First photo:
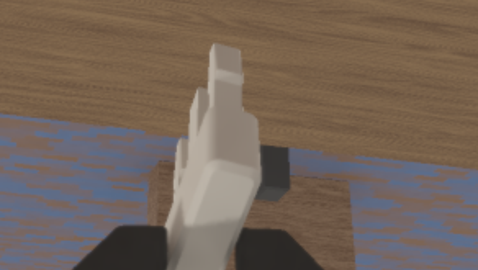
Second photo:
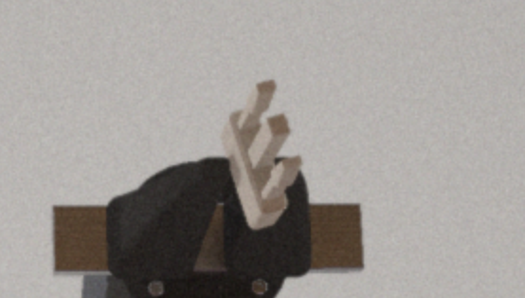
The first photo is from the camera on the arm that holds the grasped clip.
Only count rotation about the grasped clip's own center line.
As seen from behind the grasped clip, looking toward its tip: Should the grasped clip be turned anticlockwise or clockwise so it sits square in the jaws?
Anticlockwise
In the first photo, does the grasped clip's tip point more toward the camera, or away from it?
Away
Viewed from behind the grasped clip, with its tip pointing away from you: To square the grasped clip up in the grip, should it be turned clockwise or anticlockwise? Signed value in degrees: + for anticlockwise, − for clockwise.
16
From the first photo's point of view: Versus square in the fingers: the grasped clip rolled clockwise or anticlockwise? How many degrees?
16° clockwise
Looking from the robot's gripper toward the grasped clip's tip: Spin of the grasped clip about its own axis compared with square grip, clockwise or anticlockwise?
Clockwise
